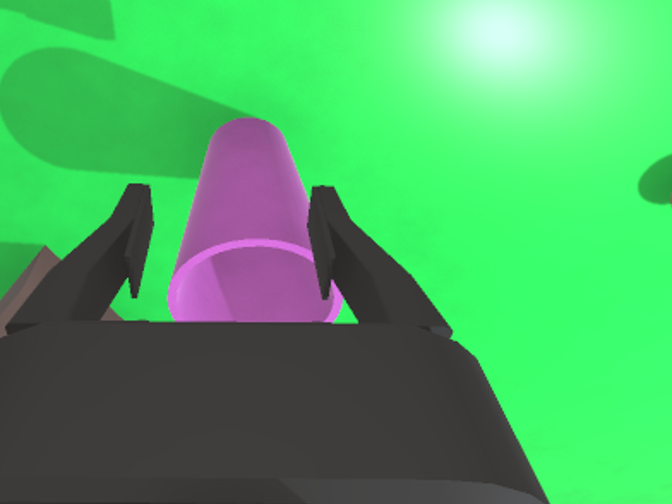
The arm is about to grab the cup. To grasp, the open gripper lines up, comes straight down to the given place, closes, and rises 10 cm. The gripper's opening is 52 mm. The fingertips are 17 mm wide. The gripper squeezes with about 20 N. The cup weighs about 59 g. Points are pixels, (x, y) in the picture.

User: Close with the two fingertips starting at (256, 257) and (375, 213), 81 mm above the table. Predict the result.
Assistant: It's held firmly, and lifts cleanly.
